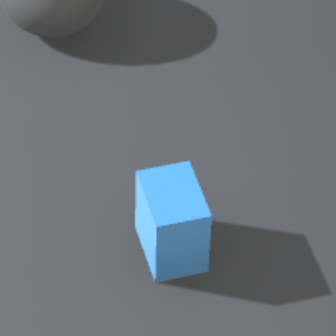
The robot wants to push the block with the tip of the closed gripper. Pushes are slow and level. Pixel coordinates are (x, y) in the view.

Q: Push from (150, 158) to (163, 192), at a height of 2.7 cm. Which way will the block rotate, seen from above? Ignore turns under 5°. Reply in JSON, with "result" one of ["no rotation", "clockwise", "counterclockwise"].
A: {"result": "no rotation"}
